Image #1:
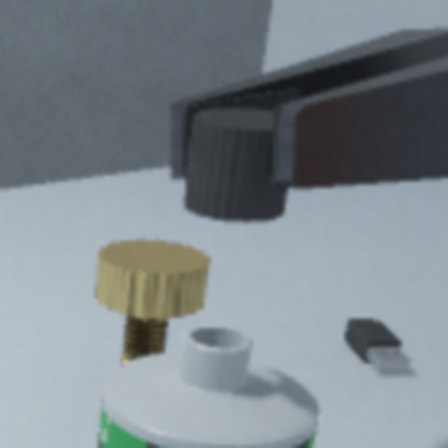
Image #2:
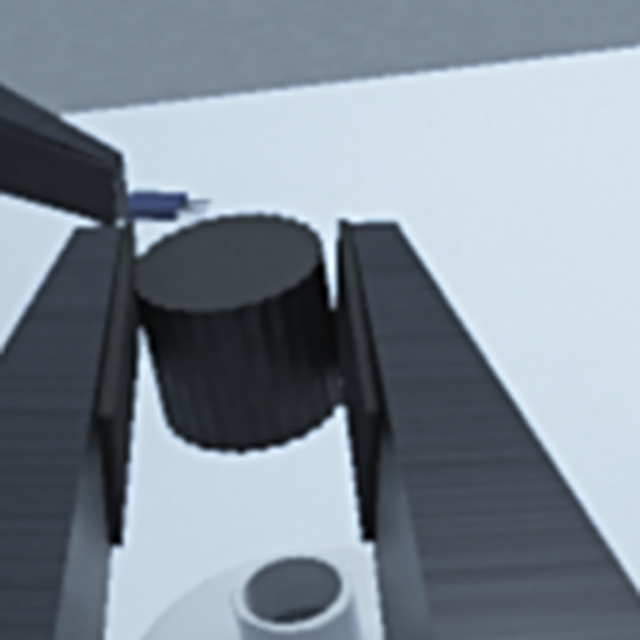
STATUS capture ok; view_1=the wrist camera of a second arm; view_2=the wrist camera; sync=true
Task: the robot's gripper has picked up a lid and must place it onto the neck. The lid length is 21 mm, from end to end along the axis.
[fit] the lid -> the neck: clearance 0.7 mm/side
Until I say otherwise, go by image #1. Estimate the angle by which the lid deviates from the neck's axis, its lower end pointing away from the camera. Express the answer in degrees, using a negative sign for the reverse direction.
0
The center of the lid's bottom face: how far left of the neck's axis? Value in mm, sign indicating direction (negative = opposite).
+1
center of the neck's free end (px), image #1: (218, 337)
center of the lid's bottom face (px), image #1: (233, 208)
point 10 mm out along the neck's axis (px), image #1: (223, 300)
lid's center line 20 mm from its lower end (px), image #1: (245, 122)
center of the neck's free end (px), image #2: (292, 589)
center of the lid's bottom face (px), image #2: (254, 398)
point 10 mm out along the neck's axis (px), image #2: (281, 537)
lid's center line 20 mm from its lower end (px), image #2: (227, 265)
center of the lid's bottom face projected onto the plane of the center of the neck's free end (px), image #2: (293, 585)
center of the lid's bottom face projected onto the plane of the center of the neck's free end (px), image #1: (215, 338)
